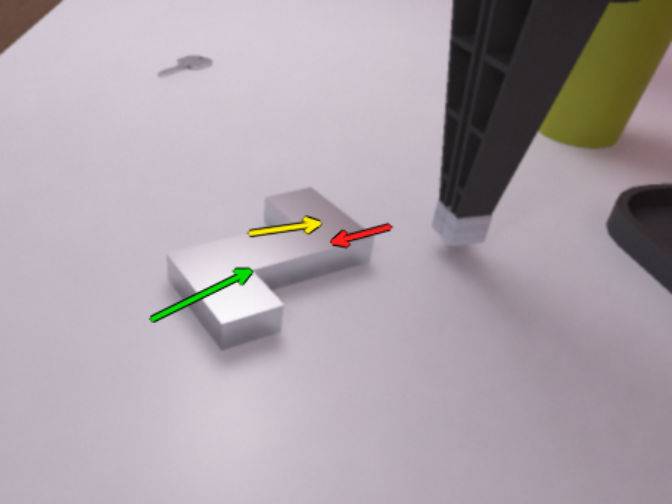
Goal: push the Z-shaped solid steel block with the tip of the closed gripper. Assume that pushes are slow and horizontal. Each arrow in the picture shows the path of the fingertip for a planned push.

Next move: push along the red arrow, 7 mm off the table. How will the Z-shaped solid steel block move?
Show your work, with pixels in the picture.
The push goes from (388, 227) to (334, 241).
In the picture, it goes mostly left.
The center of mass is at (272, 257).
The push's line passes through the center of mass.
Pushing left, through the center of mass, slides it with almost no turn.
Answer: It slides along with almost no turn.
